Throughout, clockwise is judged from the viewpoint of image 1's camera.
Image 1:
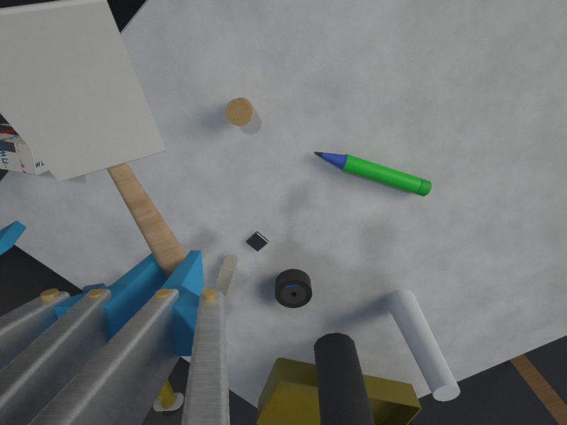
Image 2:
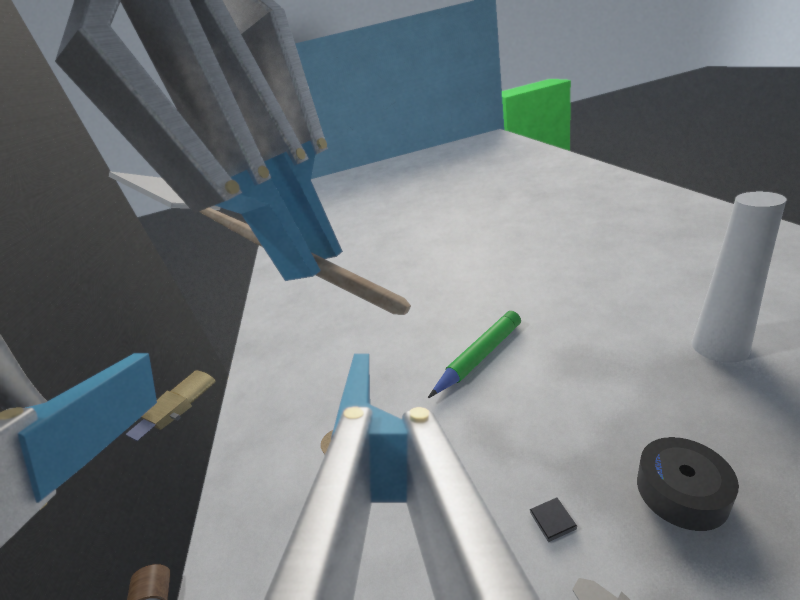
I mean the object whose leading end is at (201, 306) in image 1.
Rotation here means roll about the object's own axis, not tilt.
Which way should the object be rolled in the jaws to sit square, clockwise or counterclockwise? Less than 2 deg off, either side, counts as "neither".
Clockwise

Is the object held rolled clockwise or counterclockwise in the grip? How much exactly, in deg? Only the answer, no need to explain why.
27 deg counterclockwise
